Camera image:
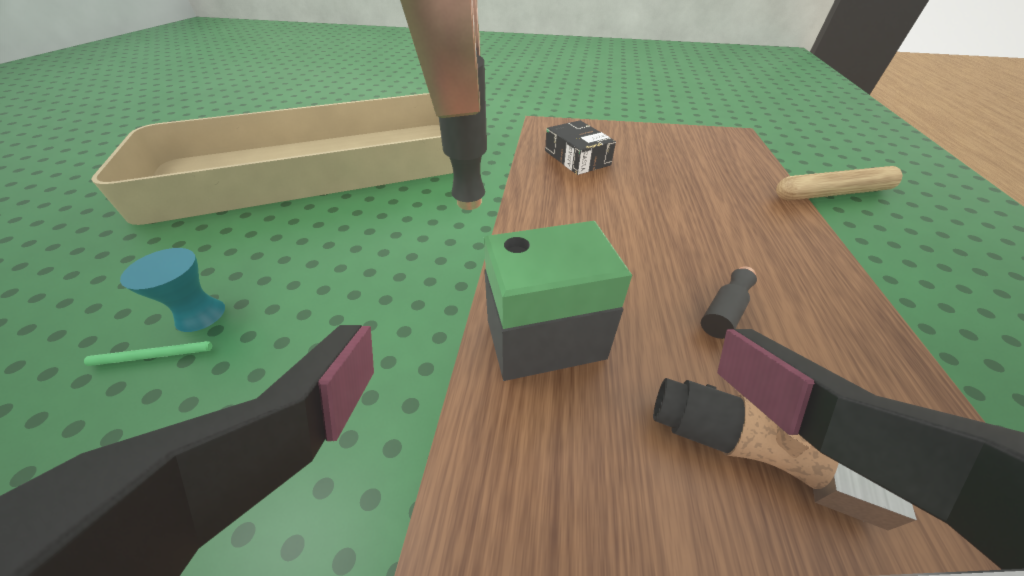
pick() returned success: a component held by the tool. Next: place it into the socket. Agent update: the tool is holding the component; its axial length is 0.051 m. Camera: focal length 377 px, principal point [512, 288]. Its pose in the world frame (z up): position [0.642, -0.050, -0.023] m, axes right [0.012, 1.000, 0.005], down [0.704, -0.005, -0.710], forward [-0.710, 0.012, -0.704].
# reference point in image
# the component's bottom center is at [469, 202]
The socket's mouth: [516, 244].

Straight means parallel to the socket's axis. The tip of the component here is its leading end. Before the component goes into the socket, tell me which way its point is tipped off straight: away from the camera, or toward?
Away

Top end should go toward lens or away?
away

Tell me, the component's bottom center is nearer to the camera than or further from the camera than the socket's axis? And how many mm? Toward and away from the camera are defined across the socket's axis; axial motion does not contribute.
Further, 9 mm

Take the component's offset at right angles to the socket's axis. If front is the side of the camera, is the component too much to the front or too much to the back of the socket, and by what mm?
Too much to the back, 9 mm.

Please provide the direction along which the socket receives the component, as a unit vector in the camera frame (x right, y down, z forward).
[0.00, 0.71, 0.70]

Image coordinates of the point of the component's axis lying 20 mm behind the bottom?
[465, 157]

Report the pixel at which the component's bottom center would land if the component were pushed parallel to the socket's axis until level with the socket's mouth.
[471, 233]

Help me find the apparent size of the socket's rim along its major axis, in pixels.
26 px

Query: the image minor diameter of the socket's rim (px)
16 px

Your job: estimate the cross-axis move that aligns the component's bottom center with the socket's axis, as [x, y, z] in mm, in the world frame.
[8.2, 19.1, 0.0]

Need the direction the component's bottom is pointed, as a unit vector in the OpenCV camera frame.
[-0.02, 0.64, 0.76]

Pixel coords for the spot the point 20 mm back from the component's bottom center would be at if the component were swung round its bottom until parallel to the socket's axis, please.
[465, 154]

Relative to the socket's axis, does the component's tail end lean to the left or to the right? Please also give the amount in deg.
Right, 0.8 degrees

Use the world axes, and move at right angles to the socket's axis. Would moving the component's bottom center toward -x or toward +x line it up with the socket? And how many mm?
+x, 8 mm

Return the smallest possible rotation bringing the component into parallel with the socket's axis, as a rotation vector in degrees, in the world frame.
[1, -5, 0]

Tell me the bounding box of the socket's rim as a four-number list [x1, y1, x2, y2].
[503, 236, 529, 253]

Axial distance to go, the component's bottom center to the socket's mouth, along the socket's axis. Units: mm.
15 mm

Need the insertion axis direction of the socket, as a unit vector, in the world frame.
[0.00, 0.00, -1.00]

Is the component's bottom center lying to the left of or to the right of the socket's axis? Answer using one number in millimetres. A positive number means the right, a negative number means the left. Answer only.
-19

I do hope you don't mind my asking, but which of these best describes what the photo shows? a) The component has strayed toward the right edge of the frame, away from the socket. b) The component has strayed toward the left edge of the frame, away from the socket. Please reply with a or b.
b

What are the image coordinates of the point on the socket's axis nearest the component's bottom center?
[517, 214]
